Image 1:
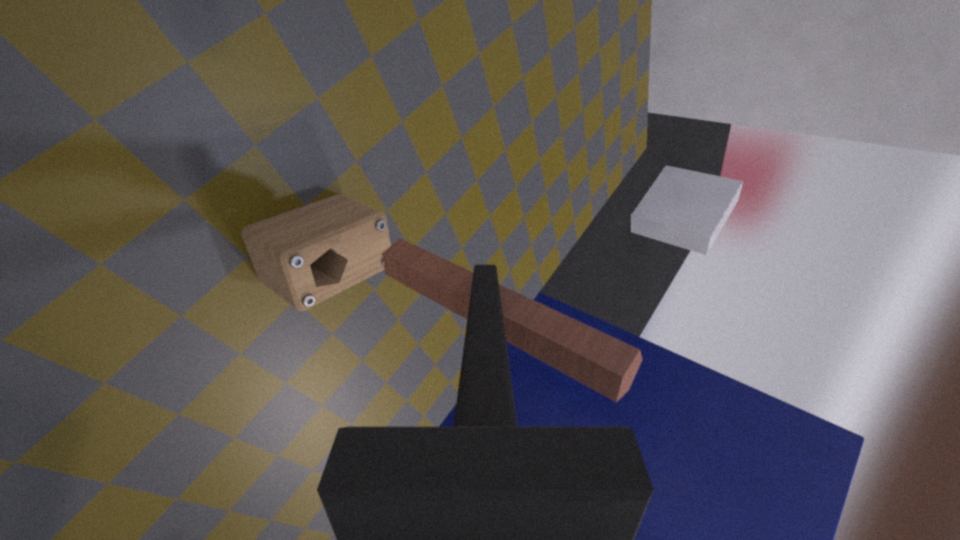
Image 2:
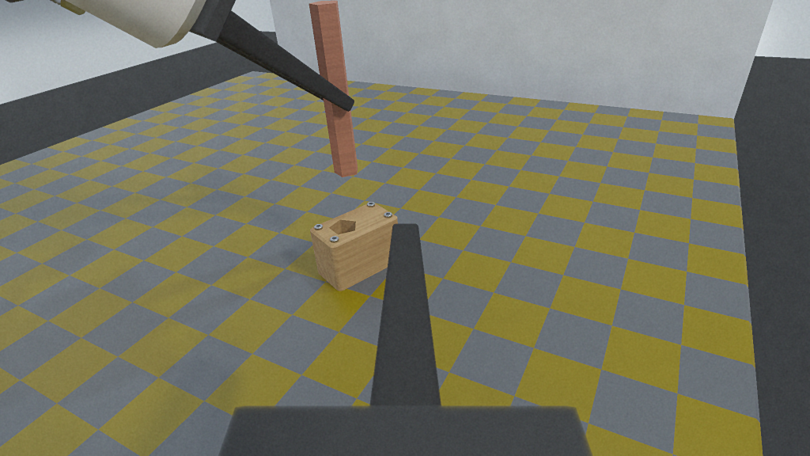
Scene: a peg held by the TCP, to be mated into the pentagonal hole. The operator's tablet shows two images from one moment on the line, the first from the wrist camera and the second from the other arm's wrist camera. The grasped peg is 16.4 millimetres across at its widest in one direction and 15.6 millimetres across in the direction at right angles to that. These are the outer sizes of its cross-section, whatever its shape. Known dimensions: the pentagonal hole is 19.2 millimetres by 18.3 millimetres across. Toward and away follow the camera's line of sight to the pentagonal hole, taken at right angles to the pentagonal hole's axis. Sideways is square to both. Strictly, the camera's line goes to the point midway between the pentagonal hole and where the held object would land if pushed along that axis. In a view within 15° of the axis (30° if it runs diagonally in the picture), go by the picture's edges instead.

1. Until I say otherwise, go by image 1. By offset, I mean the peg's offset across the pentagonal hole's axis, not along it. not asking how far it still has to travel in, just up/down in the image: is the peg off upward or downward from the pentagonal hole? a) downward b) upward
b

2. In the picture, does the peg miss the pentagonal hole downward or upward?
It misses upward in the picture.

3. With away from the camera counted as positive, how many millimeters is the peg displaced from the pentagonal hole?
1.2 mm

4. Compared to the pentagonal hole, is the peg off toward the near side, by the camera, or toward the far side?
Toward the far side, 1.2 mm.

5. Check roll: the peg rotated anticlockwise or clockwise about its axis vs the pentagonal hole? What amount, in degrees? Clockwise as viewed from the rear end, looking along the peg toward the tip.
clockwise, 1°
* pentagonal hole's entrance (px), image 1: [329, 268]
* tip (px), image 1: [396, 257]
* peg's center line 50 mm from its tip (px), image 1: [486, 303]
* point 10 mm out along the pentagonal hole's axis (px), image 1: [341, 276]
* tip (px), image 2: [347, 171]
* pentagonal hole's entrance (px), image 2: [343, 226]
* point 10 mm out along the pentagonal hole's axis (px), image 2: [341, 214]
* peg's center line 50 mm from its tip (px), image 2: [337, 98]
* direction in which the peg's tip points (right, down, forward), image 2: [0.06, 0.83, 0.55]
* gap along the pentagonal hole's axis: 32.3 mm
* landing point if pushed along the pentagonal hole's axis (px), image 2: [352, 212]
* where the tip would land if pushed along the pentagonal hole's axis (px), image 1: [352, 234]

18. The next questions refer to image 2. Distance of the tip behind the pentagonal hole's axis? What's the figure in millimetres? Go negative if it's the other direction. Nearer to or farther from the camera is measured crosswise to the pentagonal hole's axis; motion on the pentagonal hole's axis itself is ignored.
17.1

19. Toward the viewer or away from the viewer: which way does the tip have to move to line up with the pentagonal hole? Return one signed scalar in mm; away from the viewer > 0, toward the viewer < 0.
-17.1
